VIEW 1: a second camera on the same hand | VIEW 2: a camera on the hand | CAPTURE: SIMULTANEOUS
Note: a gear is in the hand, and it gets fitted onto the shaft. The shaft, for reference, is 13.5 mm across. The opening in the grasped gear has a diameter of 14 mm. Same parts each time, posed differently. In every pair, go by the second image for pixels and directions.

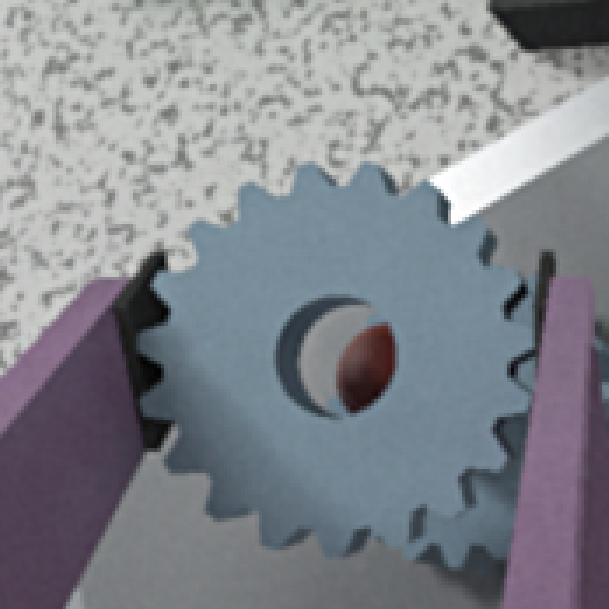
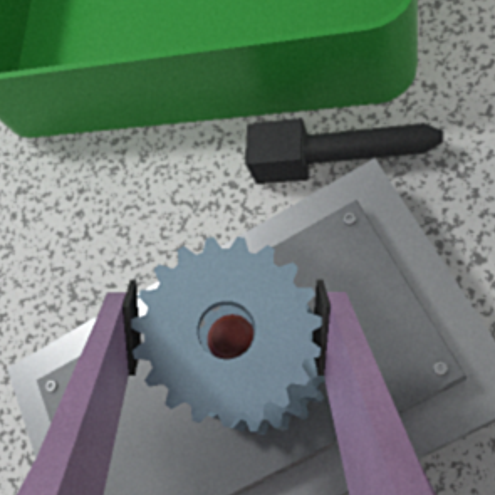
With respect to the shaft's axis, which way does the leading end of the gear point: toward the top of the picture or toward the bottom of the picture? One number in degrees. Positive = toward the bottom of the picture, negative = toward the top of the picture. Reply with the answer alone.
-11
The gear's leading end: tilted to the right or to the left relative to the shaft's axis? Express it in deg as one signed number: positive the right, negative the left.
-17
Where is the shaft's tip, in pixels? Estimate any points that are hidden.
[228, 336]
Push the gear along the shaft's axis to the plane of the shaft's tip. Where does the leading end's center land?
[235, 339]
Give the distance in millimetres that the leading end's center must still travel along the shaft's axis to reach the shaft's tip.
8.0 mm

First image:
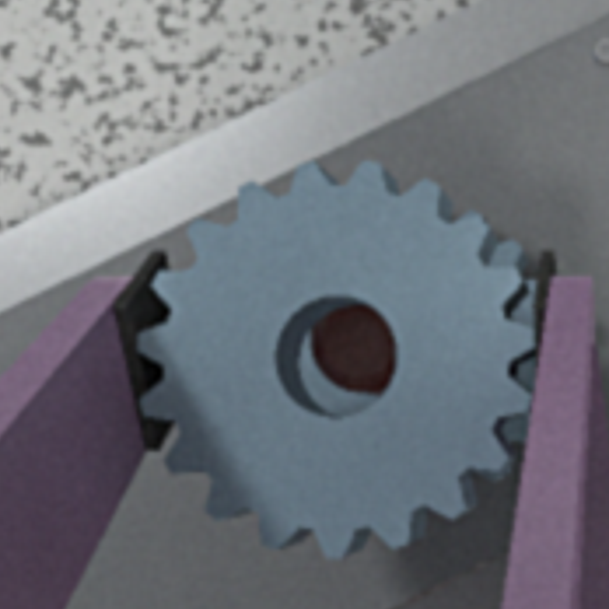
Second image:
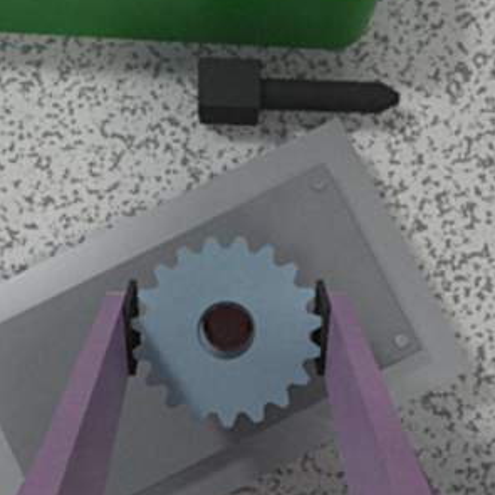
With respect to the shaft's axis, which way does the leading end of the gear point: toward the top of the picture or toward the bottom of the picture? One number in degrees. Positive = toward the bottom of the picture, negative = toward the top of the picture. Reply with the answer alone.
0
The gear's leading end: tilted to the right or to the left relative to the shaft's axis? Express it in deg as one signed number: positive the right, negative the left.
0
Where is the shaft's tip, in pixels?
[227, 321]
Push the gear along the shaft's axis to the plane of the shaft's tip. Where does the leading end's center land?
[226, 332]
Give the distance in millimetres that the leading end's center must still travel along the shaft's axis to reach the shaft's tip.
0.1 mm

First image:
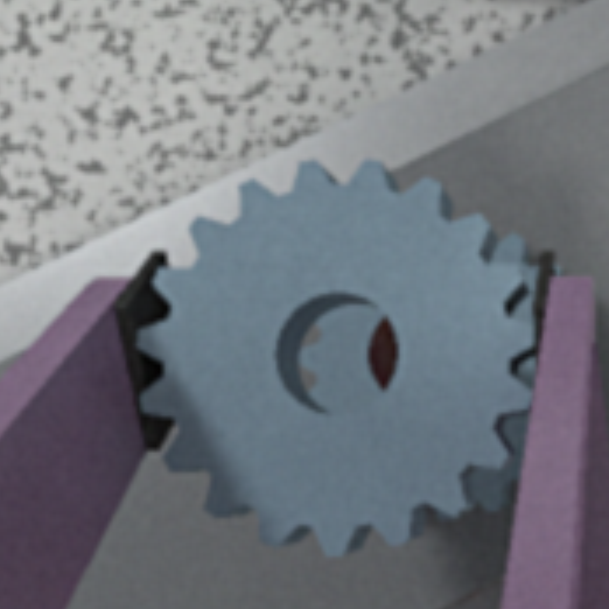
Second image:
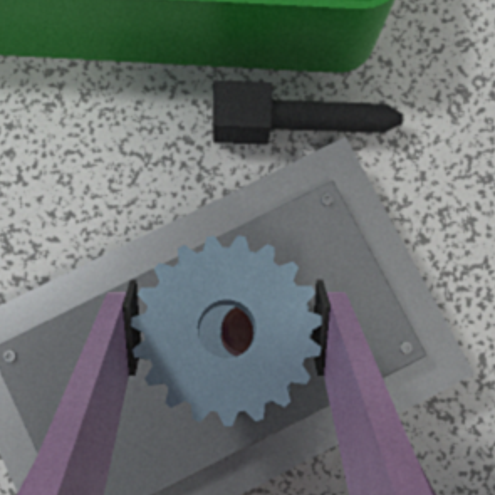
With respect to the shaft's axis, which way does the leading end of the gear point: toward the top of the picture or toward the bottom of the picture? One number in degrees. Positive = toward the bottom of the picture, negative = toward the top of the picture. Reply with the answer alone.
0
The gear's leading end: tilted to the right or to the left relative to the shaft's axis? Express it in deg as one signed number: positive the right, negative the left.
-1
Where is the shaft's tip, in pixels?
[245, 328]
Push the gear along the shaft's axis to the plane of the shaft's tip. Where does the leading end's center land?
[226, 335]
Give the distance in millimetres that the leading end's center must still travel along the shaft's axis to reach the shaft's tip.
11.4 mm

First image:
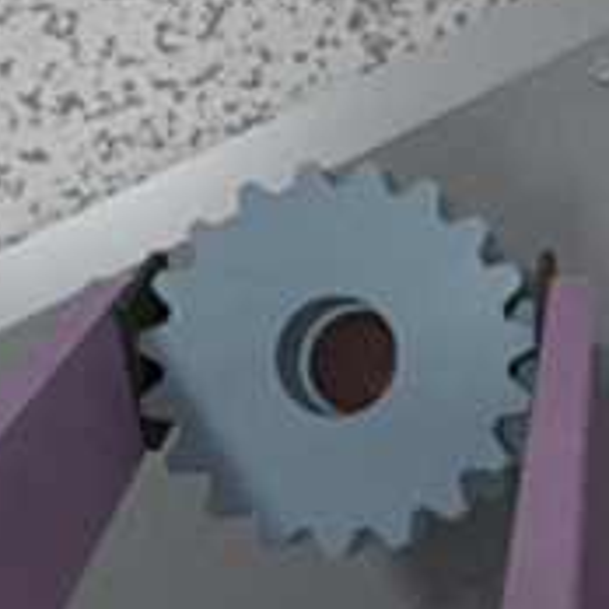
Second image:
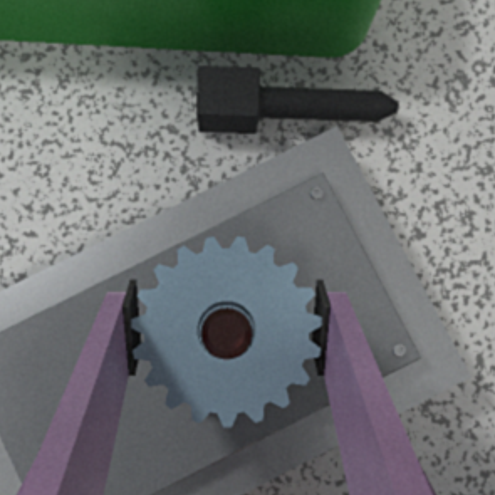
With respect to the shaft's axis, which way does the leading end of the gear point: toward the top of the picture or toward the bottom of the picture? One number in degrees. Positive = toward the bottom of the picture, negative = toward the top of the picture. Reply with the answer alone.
0
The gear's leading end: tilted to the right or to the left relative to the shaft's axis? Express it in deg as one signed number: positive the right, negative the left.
0
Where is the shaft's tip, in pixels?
[226, 332]
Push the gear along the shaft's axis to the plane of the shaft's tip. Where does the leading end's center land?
[226, 332]
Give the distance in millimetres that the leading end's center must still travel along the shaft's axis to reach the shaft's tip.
0.6 mm
